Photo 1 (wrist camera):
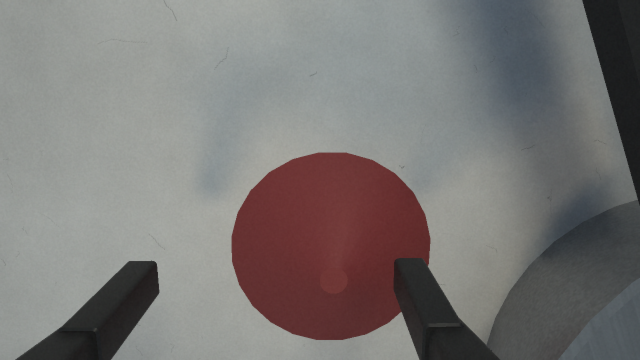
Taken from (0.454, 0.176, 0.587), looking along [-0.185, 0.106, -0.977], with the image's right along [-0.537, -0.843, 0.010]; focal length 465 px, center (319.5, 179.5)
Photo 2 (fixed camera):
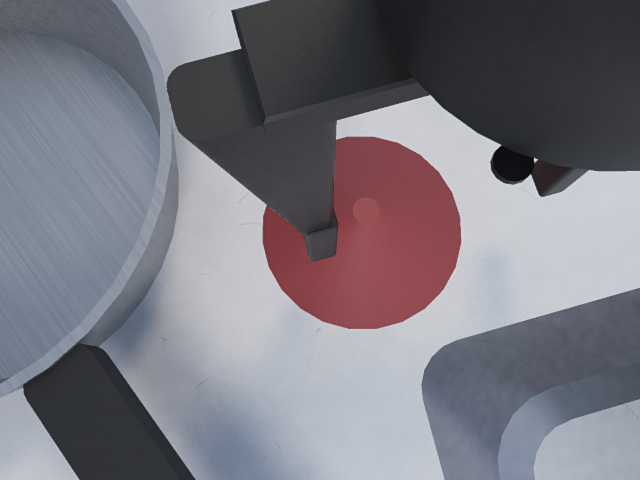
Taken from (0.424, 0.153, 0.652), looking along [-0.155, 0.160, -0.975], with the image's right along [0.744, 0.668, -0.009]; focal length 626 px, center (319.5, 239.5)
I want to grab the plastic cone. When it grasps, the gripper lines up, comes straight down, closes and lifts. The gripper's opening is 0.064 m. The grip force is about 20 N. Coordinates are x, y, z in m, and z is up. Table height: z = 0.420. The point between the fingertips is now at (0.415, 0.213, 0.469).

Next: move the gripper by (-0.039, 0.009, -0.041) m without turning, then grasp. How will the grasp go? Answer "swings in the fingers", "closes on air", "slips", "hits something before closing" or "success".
slips

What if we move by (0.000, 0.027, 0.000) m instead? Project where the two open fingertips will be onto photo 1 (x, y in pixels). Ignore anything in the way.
(80, 326) and (310, 323)

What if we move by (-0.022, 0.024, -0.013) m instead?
(154, 354) and (358, 352)

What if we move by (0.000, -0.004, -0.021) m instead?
(191, 243) and (394, 241)
